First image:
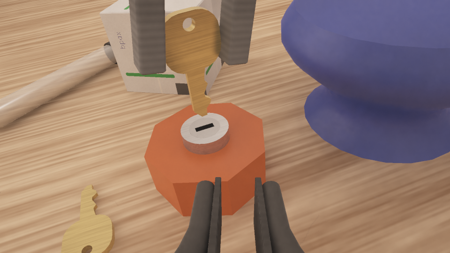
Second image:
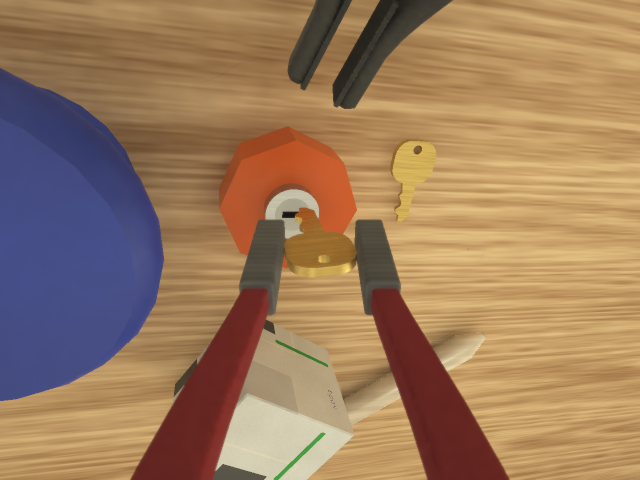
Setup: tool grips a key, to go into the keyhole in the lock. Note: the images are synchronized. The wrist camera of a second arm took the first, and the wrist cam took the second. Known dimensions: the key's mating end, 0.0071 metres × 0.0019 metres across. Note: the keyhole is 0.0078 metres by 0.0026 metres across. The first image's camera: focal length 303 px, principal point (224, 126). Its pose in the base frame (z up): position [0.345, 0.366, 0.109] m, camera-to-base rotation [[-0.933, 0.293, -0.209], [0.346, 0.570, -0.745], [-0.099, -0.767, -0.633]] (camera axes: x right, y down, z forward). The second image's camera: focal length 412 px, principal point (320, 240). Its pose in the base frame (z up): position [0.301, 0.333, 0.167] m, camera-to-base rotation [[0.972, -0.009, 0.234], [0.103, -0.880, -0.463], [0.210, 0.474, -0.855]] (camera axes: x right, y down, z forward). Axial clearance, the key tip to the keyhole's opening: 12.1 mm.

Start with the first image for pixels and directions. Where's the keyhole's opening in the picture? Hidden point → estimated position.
(204, 127)
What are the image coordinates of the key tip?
(203, 114)
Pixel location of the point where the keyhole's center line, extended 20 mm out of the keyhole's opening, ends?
(197, 86)
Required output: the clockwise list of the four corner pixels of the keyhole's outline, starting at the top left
(194, 128), (212, 122), (214, 126), (196, 132)
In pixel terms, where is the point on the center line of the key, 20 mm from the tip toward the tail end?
(195, 66)
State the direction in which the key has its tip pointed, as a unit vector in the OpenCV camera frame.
[0.10, 0.77, 0.63]
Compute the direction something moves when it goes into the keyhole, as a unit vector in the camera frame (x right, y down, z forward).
[0.10, 0.77, 0.63]
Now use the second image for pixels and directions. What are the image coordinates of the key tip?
(302, 210)
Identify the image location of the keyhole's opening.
(292, 214)
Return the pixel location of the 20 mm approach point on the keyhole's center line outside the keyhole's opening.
(302, 240)
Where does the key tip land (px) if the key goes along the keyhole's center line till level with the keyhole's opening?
(296, 196)
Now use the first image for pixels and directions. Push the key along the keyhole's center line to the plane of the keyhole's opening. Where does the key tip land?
(208, 138)
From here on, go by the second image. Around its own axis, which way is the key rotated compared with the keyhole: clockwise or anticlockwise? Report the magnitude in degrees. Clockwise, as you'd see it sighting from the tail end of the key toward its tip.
6° anticlockwise
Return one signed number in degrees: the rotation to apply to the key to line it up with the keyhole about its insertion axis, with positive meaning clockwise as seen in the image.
6
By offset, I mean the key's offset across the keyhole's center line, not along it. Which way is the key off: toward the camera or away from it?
Toward the camera, 6.4 mm.
